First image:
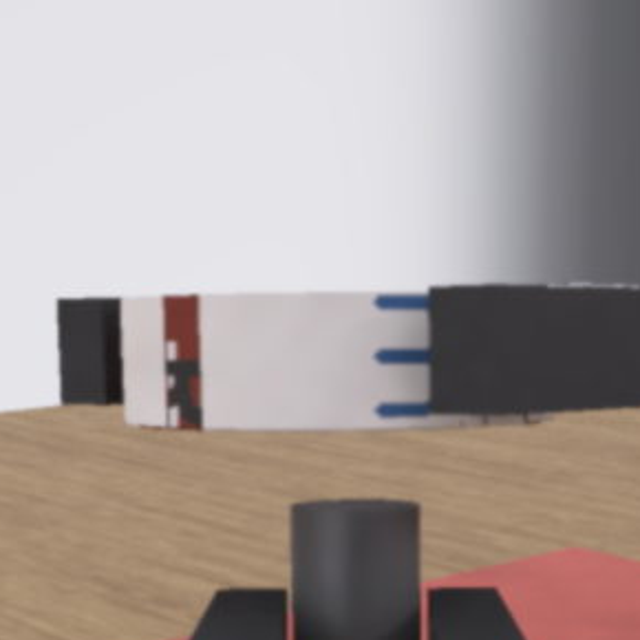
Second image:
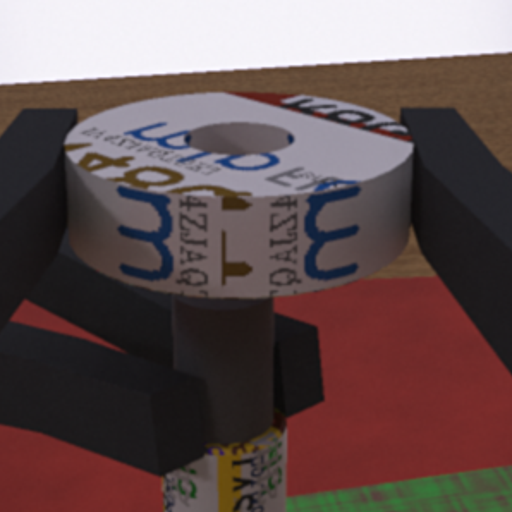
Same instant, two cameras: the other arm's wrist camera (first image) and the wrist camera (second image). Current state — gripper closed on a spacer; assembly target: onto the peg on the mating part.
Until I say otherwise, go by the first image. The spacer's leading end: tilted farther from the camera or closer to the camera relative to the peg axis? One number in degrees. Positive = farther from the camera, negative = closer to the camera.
0

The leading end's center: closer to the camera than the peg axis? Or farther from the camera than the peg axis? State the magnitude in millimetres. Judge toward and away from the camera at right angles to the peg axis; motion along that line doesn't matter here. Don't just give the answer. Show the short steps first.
The first image: leading end at [341, 420], peg at [355, 504]
The second image: leading end at [239, 230], peg at [223, 288]
Let g be the gap along the axis, d the offset away from the first image's camera, and s the offset to the right in the first image
s ≈ -1.3 mm
In the first image it looks 8.6 mm out along the axis: 1.0 g + 0.09 d = 8.6
In the second image it looks 2.2 mm across the axis (right is positive): 0.65 d - 0.76 s = 2.2
Solving: g = 8.4 mm, d = 1.9 mm
=> 1.9 mm farther
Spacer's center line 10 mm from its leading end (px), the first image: [339, 322]
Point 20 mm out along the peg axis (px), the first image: [352, 306]
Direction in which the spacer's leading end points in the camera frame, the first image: [0.01, 0.99, 0.17]
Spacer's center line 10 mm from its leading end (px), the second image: [239, 156]
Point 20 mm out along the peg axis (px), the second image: [222, 144]
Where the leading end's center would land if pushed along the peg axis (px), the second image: [239, 290]
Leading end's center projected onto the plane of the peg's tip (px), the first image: [342, 503]
